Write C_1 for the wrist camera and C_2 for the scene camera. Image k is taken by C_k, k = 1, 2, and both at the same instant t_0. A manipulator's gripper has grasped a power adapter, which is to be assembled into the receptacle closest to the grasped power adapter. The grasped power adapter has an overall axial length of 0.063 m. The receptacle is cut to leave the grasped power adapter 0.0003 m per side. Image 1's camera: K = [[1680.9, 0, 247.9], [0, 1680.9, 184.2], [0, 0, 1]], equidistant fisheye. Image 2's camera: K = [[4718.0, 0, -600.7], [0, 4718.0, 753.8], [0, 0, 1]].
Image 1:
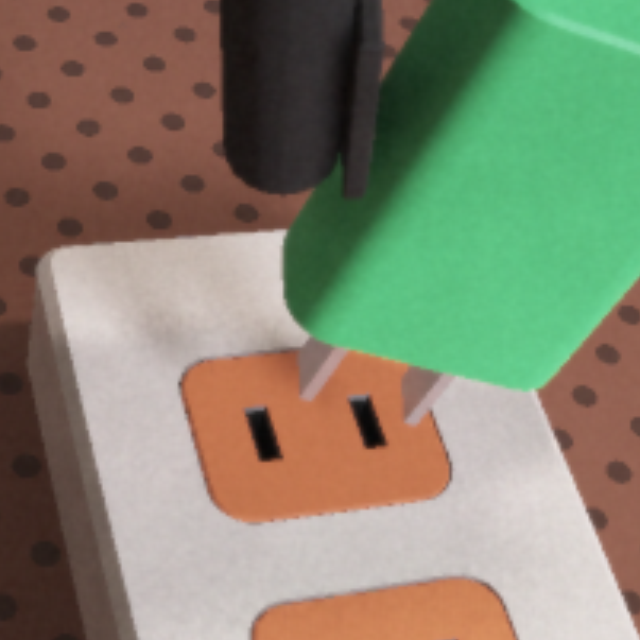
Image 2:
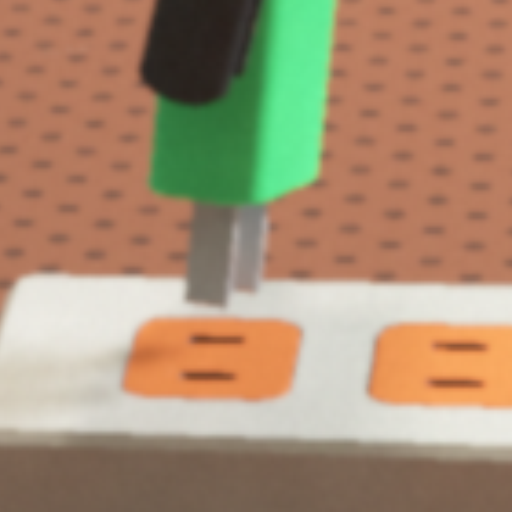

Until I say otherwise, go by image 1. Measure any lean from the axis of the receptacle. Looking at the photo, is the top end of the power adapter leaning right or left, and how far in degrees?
Right, 12°

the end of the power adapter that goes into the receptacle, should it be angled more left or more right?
right

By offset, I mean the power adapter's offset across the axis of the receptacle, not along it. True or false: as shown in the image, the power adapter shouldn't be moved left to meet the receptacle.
False

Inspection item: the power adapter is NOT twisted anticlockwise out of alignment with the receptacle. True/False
True
